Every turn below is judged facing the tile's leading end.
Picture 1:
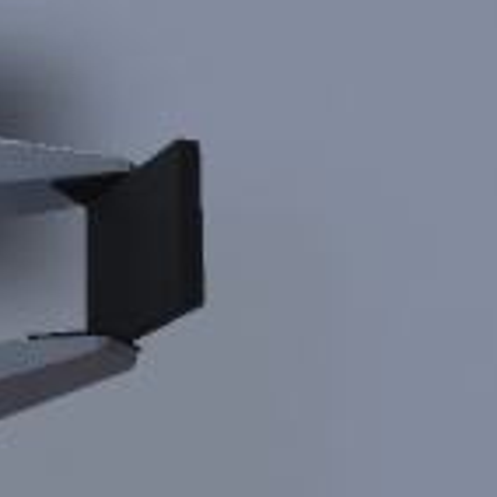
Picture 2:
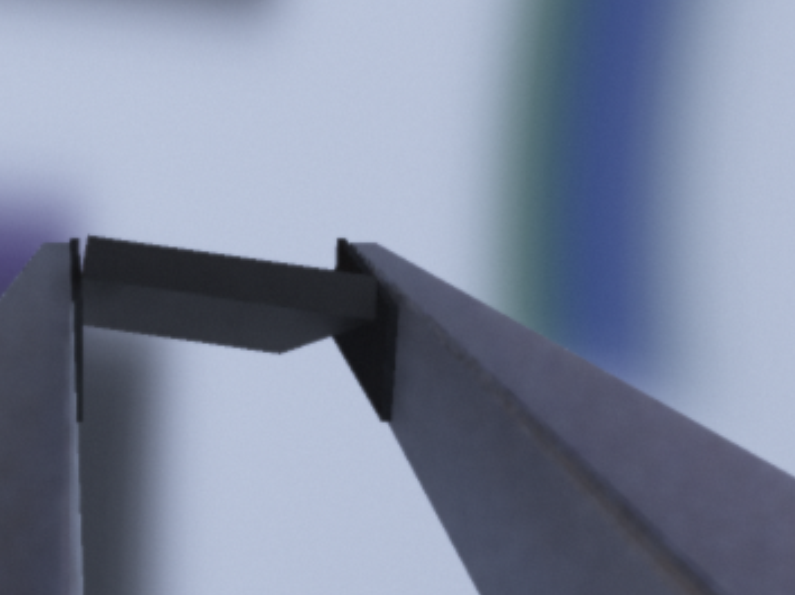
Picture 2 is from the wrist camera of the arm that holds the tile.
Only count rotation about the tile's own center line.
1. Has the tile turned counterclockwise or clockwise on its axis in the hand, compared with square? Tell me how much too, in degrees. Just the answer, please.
counterclockwise, 8.0°

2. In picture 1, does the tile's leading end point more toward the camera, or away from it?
toward

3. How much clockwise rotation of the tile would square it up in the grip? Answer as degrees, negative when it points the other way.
8.0
